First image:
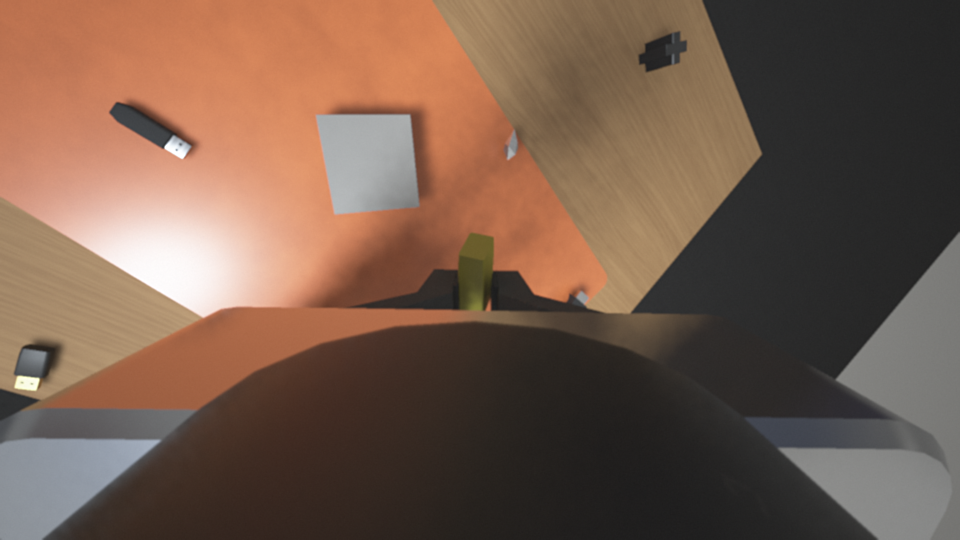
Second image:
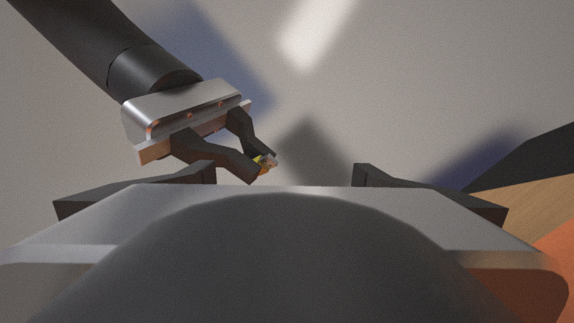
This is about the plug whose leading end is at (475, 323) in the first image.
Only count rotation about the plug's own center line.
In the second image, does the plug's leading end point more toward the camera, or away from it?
toward

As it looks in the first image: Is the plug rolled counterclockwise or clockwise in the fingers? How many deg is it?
17° clockwise
